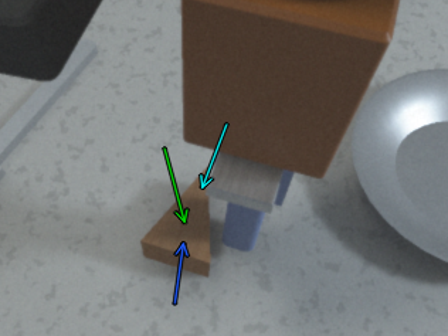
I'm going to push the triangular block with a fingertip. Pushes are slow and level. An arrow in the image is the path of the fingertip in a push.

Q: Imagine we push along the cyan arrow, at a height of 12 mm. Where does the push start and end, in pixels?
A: From (226, 124) to (202, 187)

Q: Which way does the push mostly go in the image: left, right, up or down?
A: down

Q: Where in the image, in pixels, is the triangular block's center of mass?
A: (186, 230)

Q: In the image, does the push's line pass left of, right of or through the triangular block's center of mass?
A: Through it

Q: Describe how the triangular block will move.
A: It slides along with almost no turn.
